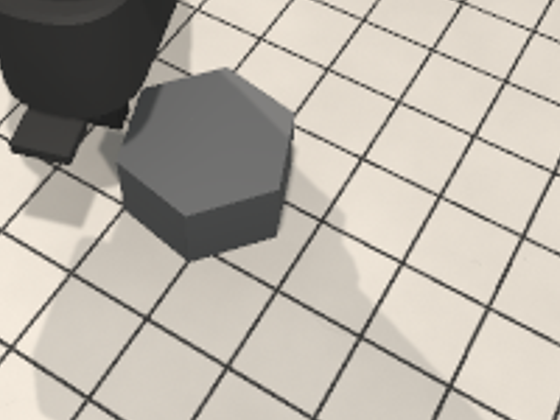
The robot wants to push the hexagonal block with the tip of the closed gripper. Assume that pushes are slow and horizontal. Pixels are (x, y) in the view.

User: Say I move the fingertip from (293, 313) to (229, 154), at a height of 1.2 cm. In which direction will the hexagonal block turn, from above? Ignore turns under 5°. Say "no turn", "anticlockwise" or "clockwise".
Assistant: anticlockwise
